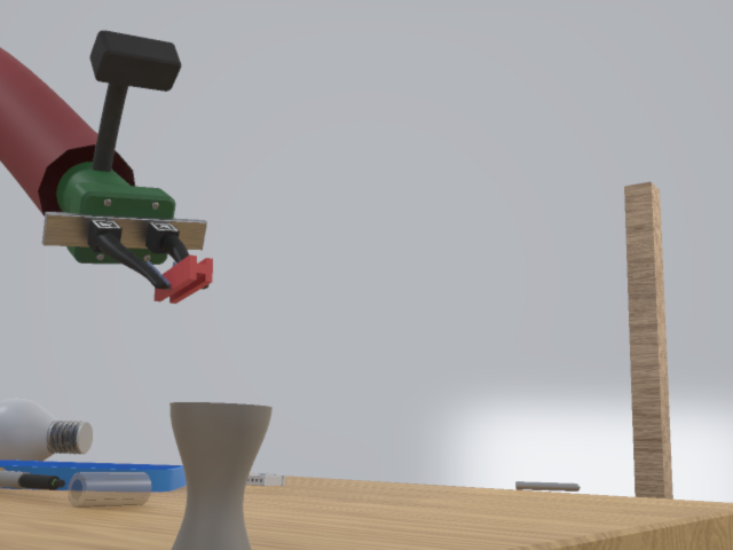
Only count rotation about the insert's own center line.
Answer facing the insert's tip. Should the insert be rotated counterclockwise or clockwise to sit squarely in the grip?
Counterclockwise
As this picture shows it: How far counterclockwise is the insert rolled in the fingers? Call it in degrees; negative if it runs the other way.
-8
